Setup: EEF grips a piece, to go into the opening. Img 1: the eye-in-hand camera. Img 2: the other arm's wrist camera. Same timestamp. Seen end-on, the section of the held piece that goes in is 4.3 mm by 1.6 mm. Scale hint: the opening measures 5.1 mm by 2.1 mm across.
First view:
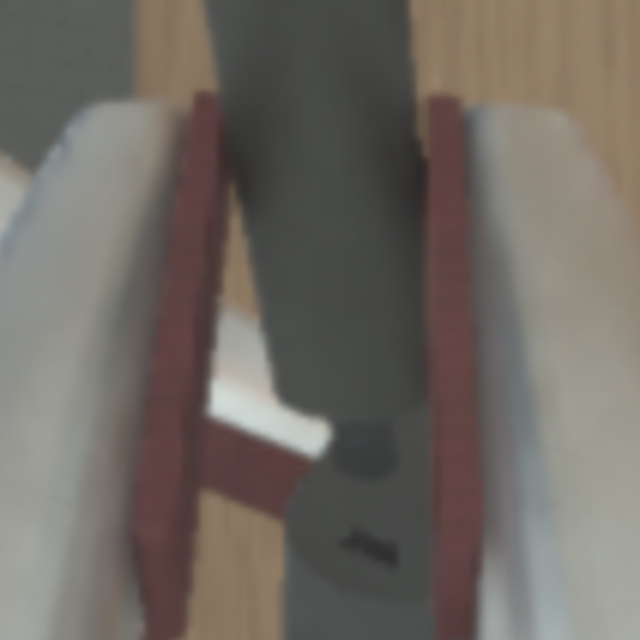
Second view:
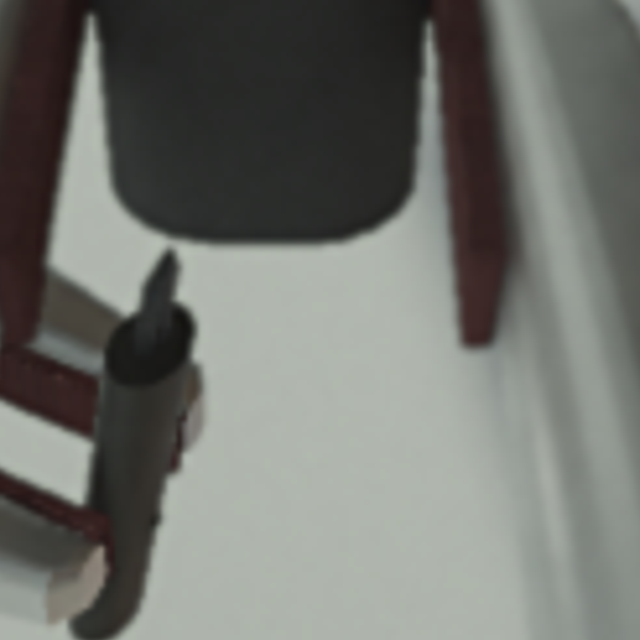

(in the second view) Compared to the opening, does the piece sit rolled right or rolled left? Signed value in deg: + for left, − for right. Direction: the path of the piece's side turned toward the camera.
24
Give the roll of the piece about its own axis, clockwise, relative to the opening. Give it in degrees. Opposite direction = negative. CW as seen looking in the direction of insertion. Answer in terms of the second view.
-24
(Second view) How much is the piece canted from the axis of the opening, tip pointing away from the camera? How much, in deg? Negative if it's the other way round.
2
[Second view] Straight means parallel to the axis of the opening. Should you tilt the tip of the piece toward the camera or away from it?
toward
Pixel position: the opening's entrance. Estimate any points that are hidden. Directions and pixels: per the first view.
[372, 546]
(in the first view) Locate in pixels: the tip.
[369, 476]
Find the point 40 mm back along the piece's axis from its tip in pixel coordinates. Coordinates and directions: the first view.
[308, 21]
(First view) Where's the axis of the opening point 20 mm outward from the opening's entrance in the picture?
[386, 338]
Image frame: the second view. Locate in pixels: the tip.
[167, 253]
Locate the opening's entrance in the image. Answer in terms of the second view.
[180, 172]
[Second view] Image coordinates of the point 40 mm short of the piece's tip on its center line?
[114, 555]
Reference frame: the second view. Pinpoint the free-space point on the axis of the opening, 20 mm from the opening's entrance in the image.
[192, 351]
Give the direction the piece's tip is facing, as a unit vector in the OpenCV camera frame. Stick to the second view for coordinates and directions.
[0.22, -0.83, -0.50]
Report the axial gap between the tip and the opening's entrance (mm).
8.4 mm
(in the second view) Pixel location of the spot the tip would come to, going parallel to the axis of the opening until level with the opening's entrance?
[161, 171]
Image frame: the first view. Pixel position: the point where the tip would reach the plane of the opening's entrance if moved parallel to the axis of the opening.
[364, 558]
